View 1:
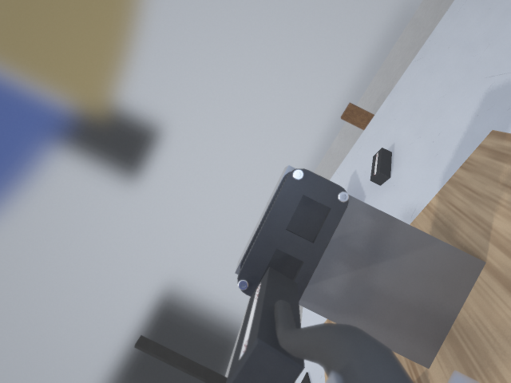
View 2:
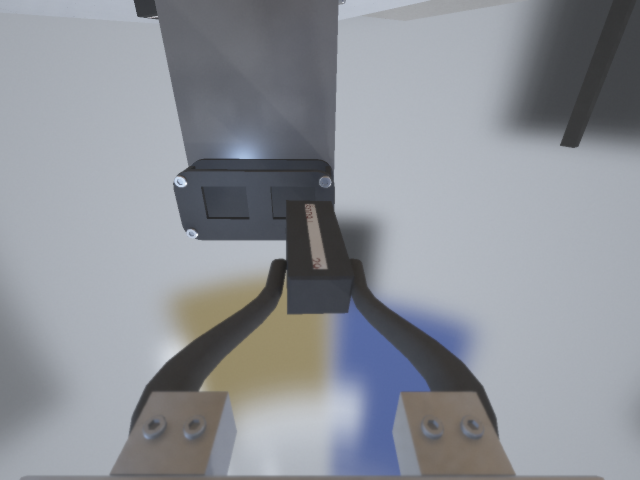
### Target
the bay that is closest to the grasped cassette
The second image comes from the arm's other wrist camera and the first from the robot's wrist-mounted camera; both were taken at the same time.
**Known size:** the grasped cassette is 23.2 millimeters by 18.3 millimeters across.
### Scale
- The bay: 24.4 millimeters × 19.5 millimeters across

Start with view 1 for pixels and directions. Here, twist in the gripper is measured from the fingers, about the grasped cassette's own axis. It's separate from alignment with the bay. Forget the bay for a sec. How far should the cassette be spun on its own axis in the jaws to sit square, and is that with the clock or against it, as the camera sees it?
4 degrees against the clock

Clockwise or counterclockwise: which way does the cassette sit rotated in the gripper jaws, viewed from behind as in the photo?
Clockwise

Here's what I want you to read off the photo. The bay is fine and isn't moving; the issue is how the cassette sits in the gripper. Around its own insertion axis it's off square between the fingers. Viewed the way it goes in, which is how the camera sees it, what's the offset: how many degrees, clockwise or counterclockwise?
4 degrees clockwise

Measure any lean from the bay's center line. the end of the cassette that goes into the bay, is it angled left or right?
right

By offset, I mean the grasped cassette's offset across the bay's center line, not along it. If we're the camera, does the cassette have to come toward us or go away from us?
toward us

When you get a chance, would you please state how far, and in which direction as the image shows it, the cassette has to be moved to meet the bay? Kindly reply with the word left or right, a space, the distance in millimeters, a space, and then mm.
right 6.9 mm

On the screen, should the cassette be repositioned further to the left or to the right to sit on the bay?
It should be repositioned further to the right.

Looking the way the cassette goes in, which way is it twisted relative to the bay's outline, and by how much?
Clockwise, 4°

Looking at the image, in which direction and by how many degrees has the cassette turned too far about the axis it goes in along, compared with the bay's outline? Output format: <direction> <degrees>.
clockwise 4

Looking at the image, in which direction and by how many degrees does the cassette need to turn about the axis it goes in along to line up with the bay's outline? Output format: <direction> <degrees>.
counterclockwise 4

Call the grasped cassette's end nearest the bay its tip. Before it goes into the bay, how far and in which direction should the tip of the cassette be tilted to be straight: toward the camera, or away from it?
2° away from the camera

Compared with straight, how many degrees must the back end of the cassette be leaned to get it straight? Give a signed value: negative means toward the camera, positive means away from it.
-2°
